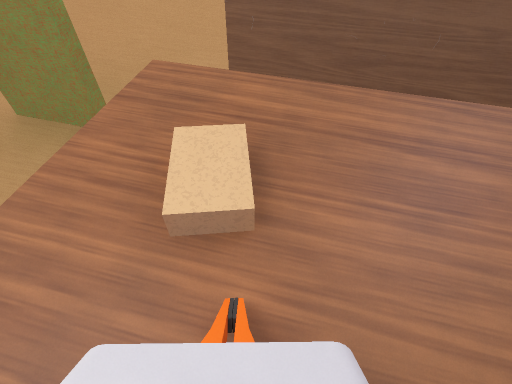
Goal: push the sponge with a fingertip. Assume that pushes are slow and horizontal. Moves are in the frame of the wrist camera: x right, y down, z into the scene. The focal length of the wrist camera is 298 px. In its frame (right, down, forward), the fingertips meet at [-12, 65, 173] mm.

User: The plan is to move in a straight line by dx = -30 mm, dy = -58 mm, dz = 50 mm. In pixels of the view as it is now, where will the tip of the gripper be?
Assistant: [199, 202]

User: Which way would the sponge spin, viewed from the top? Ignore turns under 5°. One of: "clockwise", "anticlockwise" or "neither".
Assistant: clockwise
